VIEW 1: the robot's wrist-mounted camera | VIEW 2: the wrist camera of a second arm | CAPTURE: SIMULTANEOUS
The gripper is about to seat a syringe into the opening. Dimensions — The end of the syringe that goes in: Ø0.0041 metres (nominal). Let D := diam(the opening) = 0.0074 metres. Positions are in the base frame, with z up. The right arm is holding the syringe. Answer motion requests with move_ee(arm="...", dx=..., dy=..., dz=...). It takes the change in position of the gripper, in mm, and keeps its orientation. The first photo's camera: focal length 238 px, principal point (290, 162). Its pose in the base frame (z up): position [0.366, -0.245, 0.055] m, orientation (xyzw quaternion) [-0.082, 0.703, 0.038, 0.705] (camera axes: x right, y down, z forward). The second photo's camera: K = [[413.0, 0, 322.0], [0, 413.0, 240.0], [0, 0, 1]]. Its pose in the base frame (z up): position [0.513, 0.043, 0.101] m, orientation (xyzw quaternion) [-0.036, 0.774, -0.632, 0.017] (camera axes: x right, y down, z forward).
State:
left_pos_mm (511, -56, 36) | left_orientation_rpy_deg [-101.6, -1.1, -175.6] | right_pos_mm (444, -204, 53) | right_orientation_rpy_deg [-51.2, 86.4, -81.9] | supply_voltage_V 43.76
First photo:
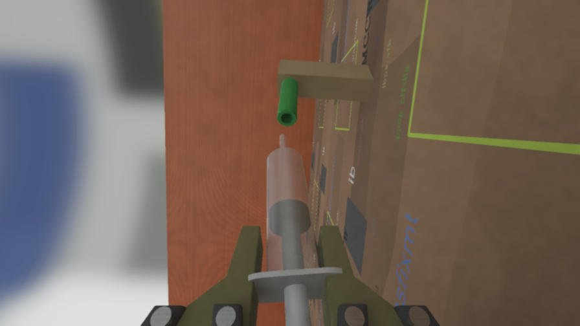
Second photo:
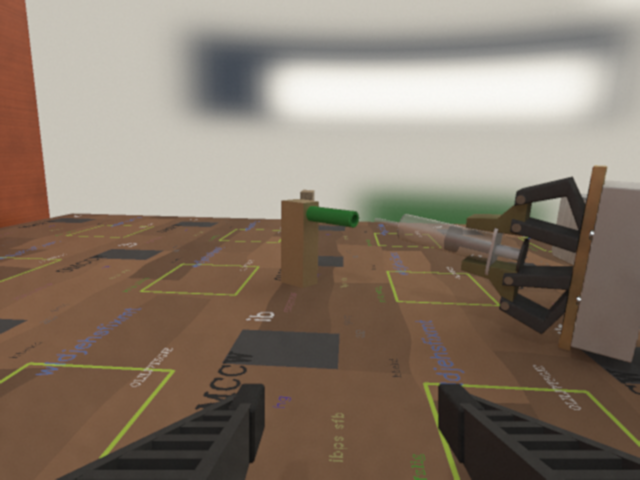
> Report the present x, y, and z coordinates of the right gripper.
(444, -204, 53)
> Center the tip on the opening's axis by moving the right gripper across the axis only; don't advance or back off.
move_ee(arm="right", dx=0, dy=0, dz=-1)
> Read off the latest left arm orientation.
[-101.6, -1.1, -175.6]
